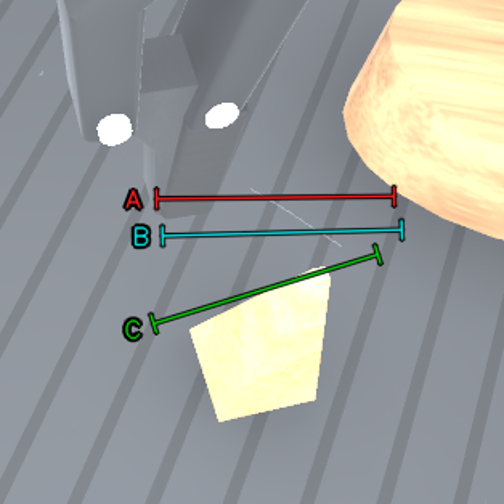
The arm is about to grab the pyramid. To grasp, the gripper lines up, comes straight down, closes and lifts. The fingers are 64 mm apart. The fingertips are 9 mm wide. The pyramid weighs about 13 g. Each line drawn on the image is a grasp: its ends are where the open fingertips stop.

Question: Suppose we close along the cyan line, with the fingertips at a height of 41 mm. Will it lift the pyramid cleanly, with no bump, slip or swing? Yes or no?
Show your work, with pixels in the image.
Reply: Open fingertips: (162, 235) and (401, 229)
Way in: clear.
Between the pads: nothing. They close 11 mm to the side of it.
Answer: No
